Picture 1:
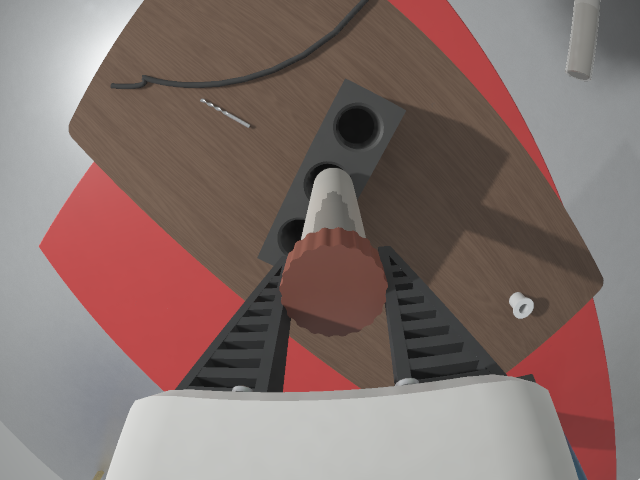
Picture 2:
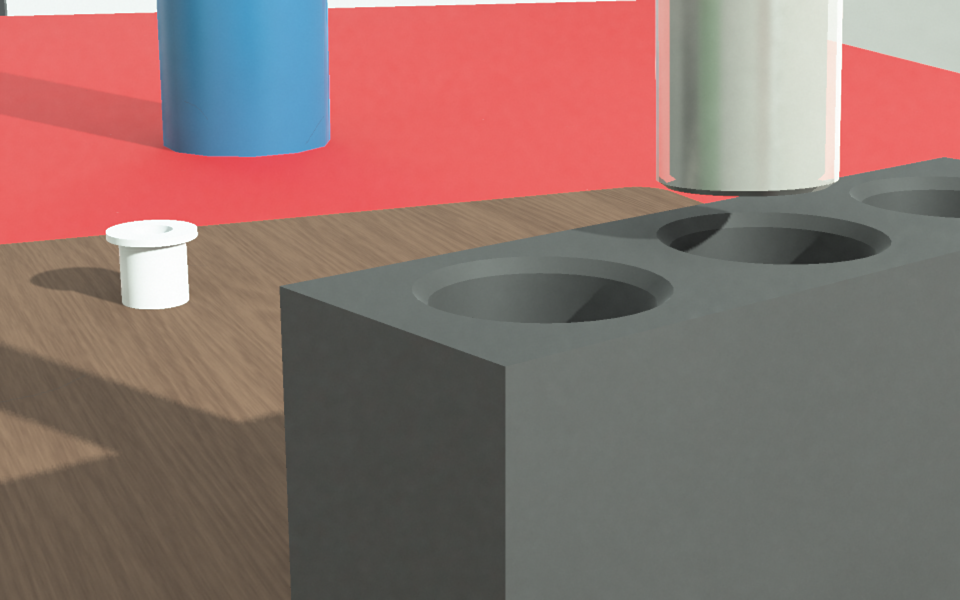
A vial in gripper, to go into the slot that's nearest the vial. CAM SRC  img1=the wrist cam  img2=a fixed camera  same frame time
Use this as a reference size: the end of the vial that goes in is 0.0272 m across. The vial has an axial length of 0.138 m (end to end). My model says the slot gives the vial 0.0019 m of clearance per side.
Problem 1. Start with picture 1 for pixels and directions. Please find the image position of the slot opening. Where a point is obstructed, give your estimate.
[327, 185]
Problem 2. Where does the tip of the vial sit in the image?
[333, 186]
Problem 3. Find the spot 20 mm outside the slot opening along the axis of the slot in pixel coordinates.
[326, 191]
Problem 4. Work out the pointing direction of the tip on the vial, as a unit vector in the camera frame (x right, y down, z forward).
[0.02, -0.39, 0.92]
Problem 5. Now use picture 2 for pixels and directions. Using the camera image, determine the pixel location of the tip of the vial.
[746, 184]
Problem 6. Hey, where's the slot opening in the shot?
[772, 236]
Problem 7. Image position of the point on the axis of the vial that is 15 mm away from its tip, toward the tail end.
[747, 84]
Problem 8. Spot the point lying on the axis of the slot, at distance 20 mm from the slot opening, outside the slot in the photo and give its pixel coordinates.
[778, 104]
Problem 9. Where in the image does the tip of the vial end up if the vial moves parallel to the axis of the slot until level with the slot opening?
[744, 235]
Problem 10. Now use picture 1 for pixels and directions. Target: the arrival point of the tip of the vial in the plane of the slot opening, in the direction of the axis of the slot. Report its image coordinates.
[333, 184]
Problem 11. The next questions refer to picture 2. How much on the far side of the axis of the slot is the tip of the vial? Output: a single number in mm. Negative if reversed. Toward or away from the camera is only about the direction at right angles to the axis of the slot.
0.4
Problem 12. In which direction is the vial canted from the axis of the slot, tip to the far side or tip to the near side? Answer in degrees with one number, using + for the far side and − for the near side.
-3
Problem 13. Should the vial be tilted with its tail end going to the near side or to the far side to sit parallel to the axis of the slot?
Near side
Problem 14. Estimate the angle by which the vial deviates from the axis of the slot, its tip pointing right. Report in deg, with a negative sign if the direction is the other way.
2
